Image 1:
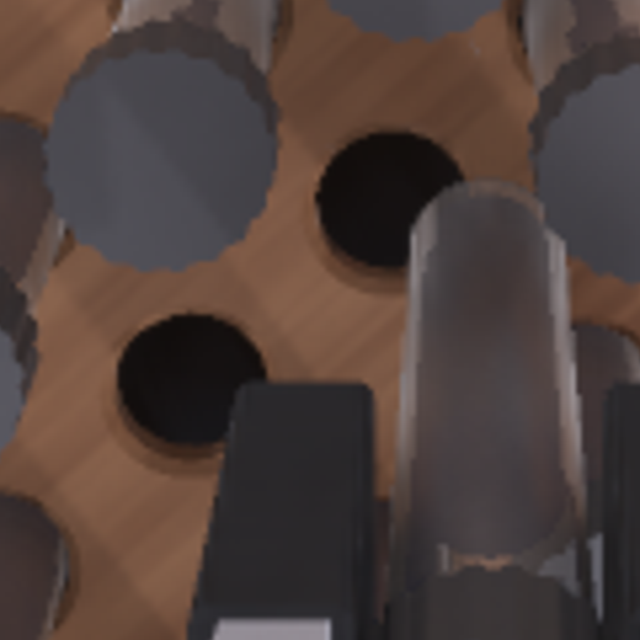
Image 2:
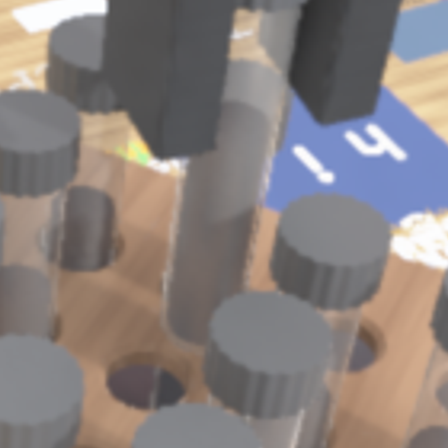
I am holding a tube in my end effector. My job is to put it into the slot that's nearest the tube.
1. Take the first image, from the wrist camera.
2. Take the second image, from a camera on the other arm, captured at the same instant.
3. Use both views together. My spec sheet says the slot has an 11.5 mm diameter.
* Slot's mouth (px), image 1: (392, 209)
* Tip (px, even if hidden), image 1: (487, 246)
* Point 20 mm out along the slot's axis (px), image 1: (394, 311)
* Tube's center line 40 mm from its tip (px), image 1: (489, 534)
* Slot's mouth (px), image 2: (147, 376)
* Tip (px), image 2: (199, 326)
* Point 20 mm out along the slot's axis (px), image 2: (163, 264)
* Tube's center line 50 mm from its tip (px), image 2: (249, 13)
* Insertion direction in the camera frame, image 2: [-0.05, 0.68, 0.73]
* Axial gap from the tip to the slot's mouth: 0.76 cm
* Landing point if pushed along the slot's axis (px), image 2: (192, 367)
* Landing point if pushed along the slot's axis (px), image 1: (482, 211)
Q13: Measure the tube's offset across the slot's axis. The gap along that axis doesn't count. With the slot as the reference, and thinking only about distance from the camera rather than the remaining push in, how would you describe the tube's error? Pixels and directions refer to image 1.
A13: Further from the camera than the target
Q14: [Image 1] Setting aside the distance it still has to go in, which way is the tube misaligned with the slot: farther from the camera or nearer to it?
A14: Farther
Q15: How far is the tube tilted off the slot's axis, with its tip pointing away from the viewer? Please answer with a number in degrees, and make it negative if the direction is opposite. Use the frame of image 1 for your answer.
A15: -3
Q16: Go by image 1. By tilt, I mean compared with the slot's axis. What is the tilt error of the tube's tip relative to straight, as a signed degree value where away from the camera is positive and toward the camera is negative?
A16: -3°
